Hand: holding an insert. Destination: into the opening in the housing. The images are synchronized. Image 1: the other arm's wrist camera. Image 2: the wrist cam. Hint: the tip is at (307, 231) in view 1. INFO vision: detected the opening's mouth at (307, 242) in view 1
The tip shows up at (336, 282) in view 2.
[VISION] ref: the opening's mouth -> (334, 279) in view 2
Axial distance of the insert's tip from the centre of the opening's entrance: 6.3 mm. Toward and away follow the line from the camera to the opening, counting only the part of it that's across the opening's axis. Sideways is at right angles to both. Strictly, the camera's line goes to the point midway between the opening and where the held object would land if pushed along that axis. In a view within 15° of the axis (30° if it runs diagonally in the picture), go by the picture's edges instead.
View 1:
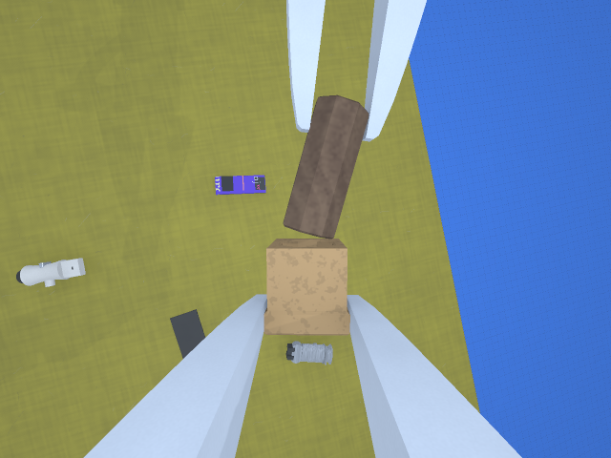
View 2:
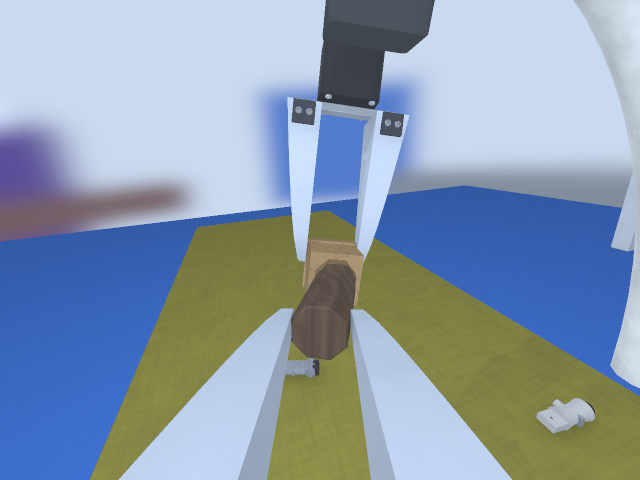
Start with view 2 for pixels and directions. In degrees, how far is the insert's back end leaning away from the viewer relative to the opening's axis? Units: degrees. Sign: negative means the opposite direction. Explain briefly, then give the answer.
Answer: Tip at (336, 282)
50 mm back along its center line: (325, 314)
If it were straight, that would be at (349, 316)
The difference has a component of 8.8 px toward the viewer
At about 1.61 px/mm, that's 8.8 / 1.61 = 5.5 mm
Its back end leans asin(5.5 / 50) = 6° that way, so its tip points away from the viewer
Answer: -6
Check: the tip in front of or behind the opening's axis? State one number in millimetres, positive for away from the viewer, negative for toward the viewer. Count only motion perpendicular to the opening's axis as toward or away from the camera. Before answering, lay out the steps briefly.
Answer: View 2: tip at (336, 282), opening at (334, 279)
View 1: tip at (307, 231), opening at (307, 242)
Let g be the gap along the axis, d the offset away from view 2's camera, and s the offset to the right in view 2
s ≈ 0.0 mm
In view 2 it looks 2.4 mm out along the axis: 0.39 g + 0.92 d = 2.4
In view 1 it looks 6.2 mm out along the axis: 0.99 g + 0.12 d - 0.06 s = 6.2
Solving: g = 6.3 mm, d = 0.0 mm
Answer: 0.0
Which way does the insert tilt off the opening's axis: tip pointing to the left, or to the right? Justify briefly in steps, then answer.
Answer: Tip at (336, 282)
50 mm back along its center line: (325, 314)
If it were straight, that would be at (349, 316)
The difference has a component of 21.9 px to the left
At about 1.79 px/mm, that's 21.9 / 1.79 = 12.2 mm
Its back end leans asin(12.2 / 50) = 14° that way, so its tip points to the right
Answer: right
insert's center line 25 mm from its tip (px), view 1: (319, 188)
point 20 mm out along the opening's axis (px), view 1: (307, 207)
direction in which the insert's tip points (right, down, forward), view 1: [-0.27, 0.96, 0.07]
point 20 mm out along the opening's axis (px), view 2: (339, 290)
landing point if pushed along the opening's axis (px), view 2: (334, 279)
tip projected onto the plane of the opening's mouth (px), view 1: (307, 242)
